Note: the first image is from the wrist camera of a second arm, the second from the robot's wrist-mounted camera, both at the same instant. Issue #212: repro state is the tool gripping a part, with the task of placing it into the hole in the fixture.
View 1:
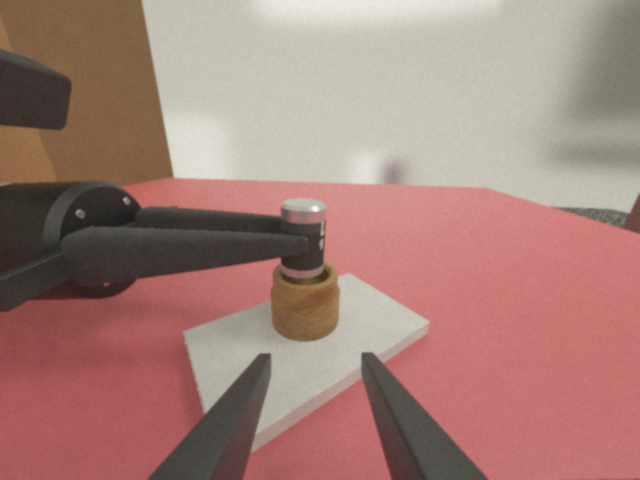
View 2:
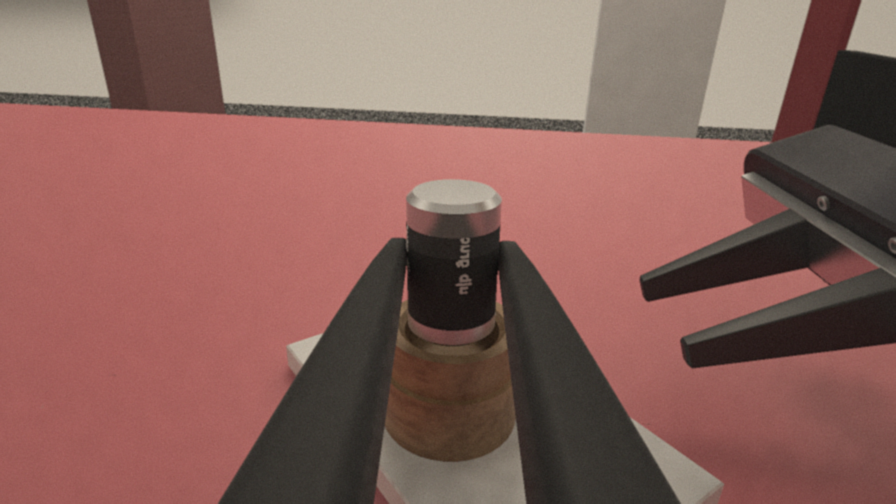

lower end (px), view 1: (302, 270)
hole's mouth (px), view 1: (305, 271)
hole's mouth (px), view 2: (452, 323)
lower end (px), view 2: (451, 326)
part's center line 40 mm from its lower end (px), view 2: (453, 210)
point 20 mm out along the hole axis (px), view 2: (454, 269)
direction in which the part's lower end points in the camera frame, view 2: [-0.02, 0.91, 0.40]
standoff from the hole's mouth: 0.5 mm
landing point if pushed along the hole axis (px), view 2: (451, 327)
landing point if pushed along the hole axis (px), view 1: (302, 271)
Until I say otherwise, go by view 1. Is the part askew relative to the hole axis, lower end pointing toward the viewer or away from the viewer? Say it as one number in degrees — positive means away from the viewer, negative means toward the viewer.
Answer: -1
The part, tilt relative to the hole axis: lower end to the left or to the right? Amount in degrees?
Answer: left, 2 degrees
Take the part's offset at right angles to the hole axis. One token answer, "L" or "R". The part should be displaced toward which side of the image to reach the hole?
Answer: R
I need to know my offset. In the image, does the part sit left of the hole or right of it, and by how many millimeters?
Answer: Left of it, 2.3 mm
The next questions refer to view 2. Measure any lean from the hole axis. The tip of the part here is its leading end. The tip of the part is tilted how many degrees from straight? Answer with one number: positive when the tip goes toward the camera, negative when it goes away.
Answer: +2°
